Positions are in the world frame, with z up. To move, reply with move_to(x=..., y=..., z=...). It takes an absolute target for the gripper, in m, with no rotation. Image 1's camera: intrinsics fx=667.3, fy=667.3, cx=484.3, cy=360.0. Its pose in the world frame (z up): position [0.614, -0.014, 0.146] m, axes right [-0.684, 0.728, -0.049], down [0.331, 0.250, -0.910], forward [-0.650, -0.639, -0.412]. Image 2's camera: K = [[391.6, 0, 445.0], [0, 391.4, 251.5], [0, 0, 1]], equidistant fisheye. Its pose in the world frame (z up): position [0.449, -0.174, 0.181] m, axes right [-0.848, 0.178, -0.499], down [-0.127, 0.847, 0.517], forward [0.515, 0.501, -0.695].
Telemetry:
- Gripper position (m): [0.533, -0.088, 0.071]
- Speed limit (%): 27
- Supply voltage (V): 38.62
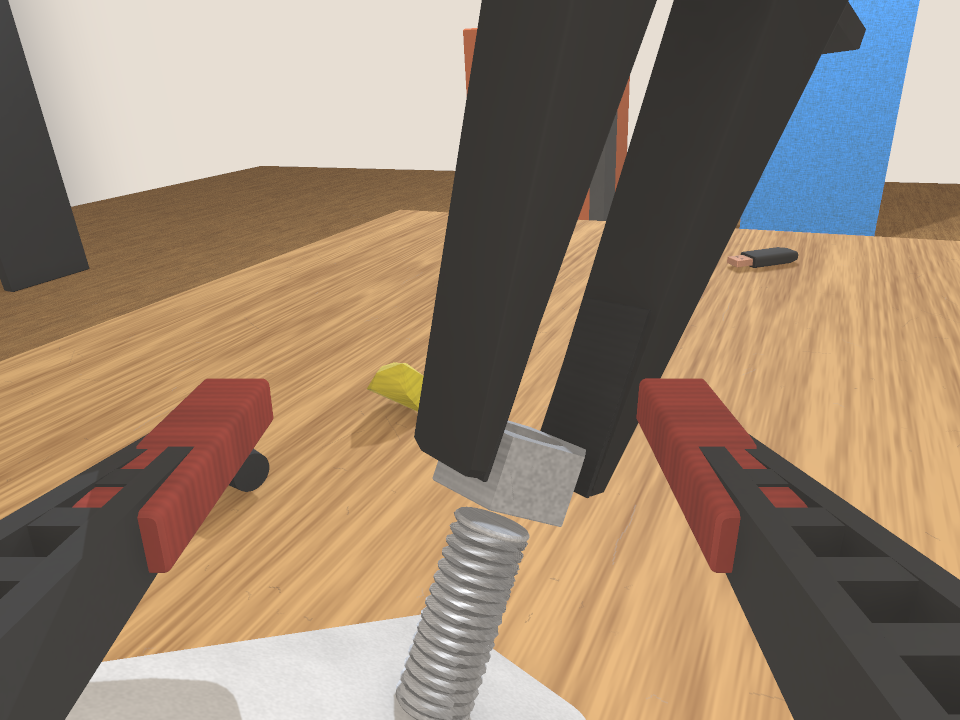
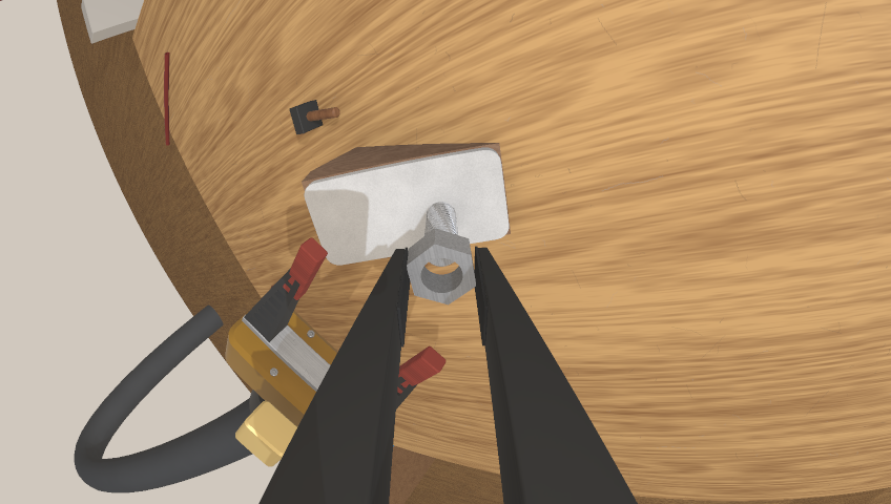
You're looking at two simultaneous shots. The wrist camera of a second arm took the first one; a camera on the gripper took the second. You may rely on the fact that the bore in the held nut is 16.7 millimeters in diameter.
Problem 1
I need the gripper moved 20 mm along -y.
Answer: move_to(x=0.533, y=-0.108, z=0.071)
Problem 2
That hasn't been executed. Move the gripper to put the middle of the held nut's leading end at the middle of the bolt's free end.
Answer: move_to(x=0.536, y=-0.088, z=0.067)
